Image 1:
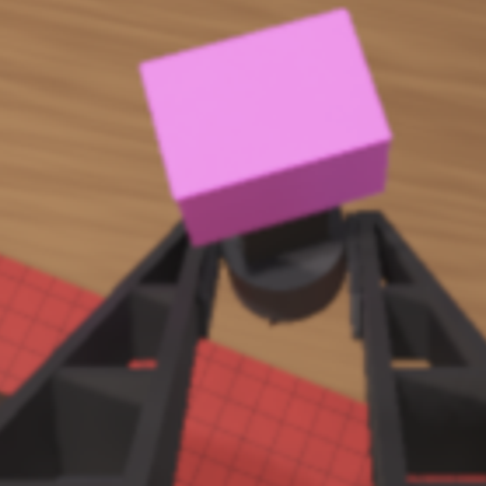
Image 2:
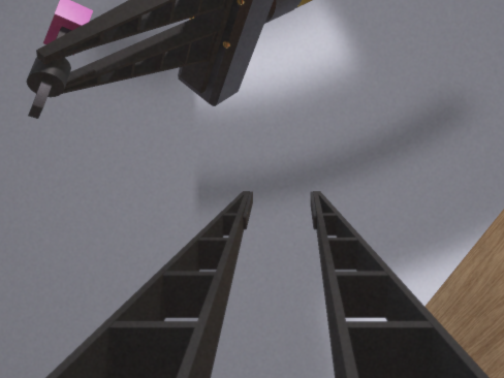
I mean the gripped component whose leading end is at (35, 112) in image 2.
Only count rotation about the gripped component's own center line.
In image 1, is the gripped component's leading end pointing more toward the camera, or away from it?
away
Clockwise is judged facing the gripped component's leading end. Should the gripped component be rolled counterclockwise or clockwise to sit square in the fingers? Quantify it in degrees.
counterclockwise, 16 deg
